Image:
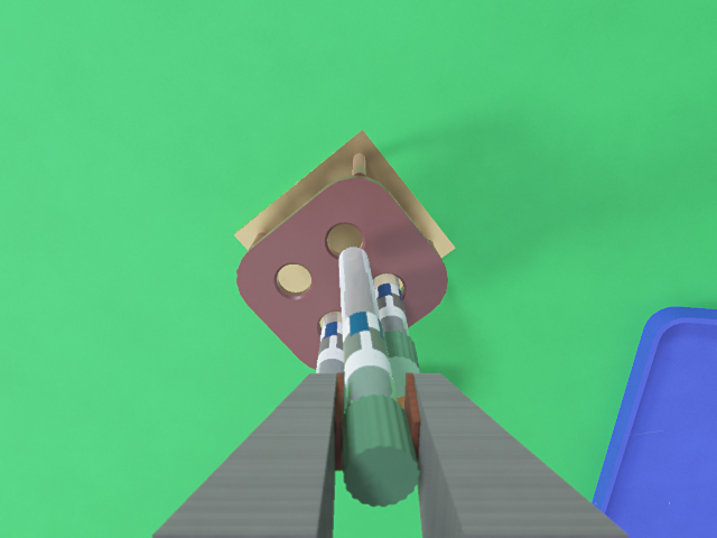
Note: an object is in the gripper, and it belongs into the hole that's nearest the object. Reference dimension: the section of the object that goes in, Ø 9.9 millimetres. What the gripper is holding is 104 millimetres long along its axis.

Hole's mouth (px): [345, 241]
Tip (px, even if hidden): [353, 259]
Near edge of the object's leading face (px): [354, 247]
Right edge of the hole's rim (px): [362, 242]
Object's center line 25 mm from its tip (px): [357, 288]
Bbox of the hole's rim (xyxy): [327, 224, 362, 258]
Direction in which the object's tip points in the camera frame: [-0.05, -0.35, 0.93]
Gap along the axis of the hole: 7 mm
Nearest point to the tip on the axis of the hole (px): [344, 248]
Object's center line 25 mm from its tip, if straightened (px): [352, 288]
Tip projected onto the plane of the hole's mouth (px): [353, 253]
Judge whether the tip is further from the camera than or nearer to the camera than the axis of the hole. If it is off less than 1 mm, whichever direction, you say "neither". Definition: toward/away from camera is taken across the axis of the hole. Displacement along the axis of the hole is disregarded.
Further
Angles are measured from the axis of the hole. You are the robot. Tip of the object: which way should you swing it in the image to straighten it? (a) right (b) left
a
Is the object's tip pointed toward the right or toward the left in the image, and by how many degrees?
Toward the left, 3°
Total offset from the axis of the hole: 5 mm
